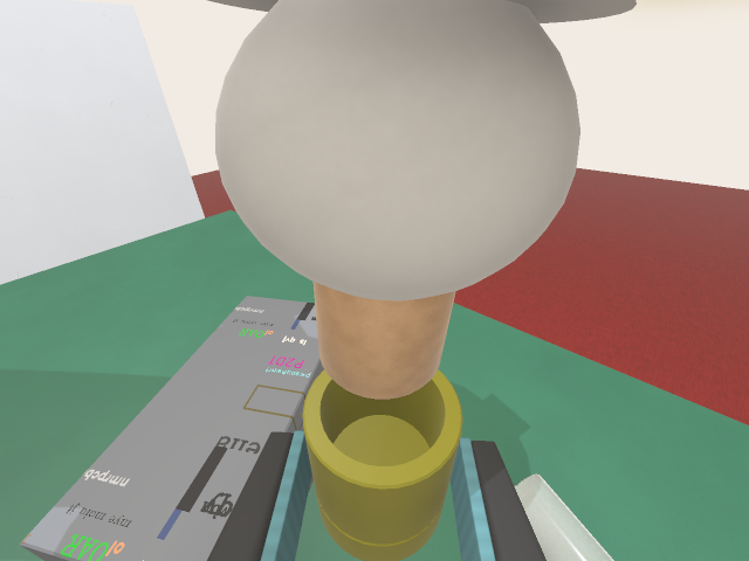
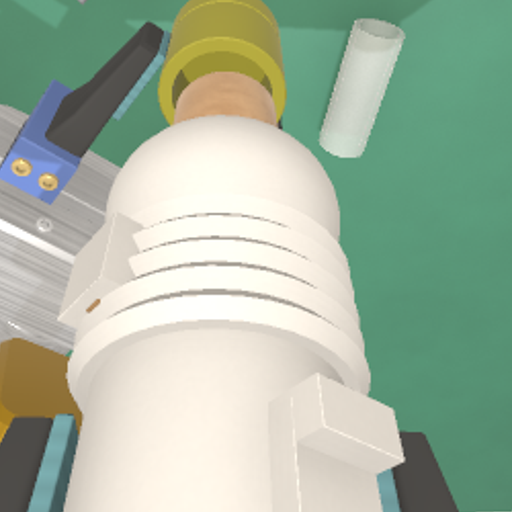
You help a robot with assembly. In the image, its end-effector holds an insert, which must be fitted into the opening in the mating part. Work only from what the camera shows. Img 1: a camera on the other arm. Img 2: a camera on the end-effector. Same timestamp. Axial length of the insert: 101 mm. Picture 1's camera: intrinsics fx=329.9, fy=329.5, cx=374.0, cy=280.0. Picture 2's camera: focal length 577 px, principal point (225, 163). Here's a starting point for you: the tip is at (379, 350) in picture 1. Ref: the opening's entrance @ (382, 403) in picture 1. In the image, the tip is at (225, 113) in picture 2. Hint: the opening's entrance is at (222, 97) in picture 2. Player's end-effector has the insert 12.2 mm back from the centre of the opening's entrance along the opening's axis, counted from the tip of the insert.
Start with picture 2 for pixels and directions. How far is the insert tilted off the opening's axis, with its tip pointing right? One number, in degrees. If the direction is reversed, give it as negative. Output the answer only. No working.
-1

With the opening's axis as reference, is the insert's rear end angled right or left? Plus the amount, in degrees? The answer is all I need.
1° right

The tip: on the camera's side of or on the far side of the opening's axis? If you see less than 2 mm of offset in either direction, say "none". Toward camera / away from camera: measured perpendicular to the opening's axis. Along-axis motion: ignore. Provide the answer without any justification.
camera's side

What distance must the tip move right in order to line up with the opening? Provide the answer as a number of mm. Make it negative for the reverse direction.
-1

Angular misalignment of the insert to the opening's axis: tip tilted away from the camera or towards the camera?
towards
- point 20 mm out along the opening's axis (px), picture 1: (384, 330)
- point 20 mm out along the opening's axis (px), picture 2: (219, 142)
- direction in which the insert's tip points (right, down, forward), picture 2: [0.01, -0.63, 0.78]
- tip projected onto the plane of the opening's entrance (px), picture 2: (226, 87)
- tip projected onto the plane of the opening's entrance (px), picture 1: (379, 391)

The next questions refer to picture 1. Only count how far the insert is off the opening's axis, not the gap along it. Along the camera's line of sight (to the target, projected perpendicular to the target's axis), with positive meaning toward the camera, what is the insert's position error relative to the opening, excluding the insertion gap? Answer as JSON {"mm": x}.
{"mm": -3}
